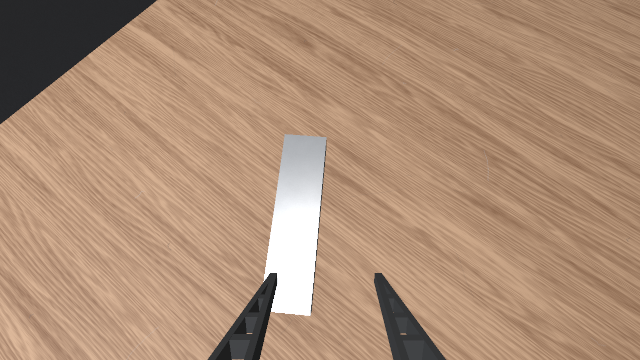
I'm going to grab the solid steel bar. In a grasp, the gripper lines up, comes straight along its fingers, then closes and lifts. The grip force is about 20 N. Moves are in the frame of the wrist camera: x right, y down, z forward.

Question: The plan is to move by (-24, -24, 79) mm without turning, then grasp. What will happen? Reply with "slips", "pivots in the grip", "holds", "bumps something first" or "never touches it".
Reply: holds

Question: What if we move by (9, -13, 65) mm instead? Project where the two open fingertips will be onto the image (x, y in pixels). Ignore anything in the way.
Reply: (301, 232) and (369, 232)

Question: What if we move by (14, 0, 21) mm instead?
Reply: (305, 266) and (390, 266)

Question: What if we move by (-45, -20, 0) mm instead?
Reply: (196, 242) and (292, 241)

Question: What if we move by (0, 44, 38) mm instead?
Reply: (285, 322) and (363, 322)
